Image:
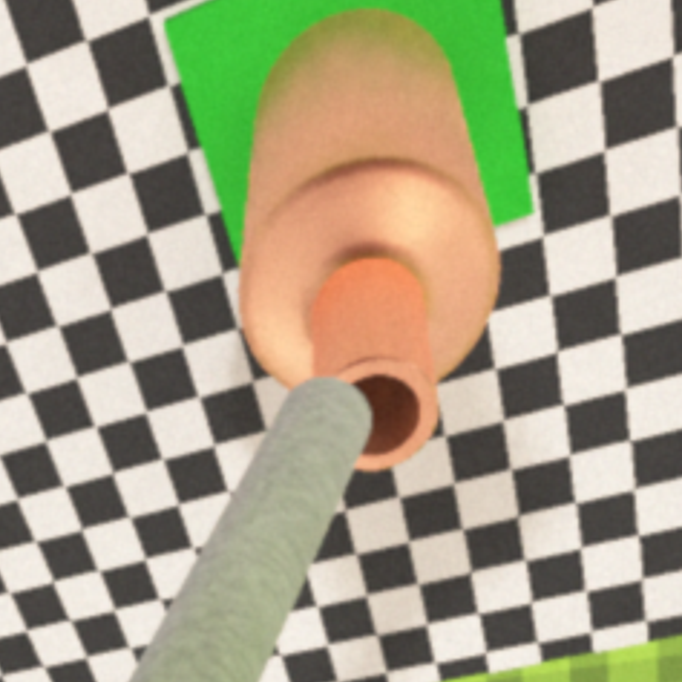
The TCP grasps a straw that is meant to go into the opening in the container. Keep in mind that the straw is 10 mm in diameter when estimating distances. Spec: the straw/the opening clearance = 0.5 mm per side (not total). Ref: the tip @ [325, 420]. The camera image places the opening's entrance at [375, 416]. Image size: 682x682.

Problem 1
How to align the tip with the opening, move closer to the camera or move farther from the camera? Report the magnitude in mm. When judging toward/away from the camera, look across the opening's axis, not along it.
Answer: 11 mm farther
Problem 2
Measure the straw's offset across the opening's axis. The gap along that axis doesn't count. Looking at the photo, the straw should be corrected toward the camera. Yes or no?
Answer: No
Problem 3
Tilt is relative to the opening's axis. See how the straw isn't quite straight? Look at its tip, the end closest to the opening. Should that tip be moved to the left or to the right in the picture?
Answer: Left
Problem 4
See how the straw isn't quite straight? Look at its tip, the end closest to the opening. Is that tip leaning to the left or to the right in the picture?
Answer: Right
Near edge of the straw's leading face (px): [323, 376]
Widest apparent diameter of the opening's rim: 92 px
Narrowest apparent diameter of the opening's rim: 80 px
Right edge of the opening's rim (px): [420, 410]
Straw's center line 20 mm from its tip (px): [279, 512]
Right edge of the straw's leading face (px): [371, 419]
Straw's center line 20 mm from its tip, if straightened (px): [326, 516]
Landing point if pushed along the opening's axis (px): [324, 338]
